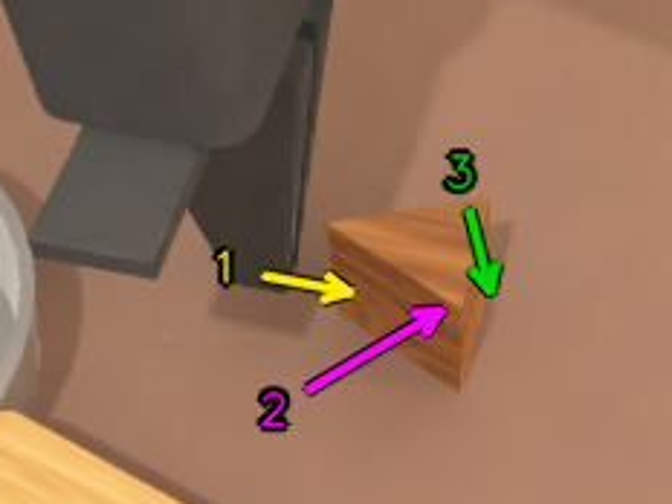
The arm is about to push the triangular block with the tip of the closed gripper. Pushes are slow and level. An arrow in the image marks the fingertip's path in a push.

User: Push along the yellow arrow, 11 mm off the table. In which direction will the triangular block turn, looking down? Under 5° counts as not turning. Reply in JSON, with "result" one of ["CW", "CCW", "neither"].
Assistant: {"result": "neither"}
